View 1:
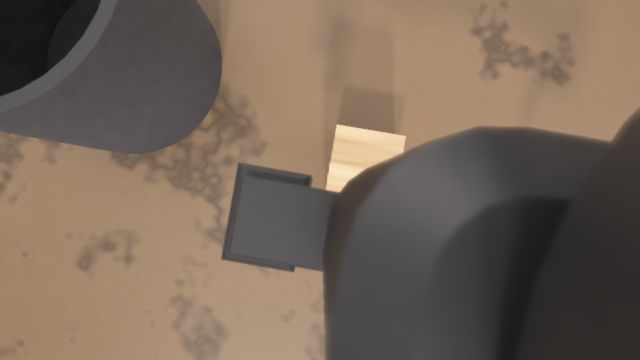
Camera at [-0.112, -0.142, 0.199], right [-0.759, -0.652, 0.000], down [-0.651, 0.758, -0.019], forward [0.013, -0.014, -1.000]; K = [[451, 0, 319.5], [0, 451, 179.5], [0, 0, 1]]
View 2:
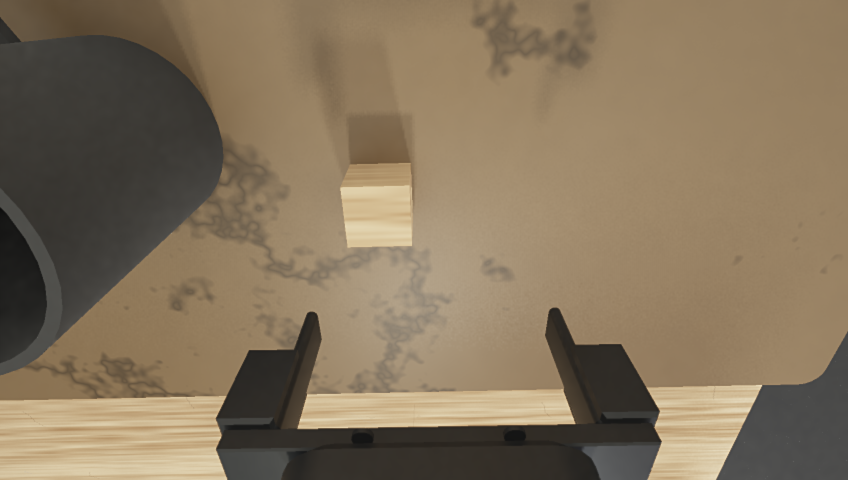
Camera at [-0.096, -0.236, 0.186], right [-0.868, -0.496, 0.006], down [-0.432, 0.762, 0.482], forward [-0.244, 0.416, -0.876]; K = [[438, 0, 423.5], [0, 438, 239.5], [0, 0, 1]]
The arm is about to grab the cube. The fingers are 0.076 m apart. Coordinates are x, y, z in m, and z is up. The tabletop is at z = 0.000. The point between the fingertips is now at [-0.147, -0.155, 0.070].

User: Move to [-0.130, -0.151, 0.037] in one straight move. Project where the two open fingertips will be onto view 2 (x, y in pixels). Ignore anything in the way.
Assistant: [295, 261] and [486, 258]

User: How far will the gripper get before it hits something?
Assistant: All the way

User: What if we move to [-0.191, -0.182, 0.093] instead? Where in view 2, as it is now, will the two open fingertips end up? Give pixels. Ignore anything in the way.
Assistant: [482, 371] and [744, 367]

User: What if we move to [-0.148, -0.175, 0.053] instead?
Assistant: [355, 255] and [571, 251]

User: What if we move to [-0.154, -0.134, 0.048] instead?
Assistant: [328, 331] and [515, 328]

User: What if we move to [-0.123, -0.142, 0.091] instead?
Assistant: [213, 369] and [471, 365]
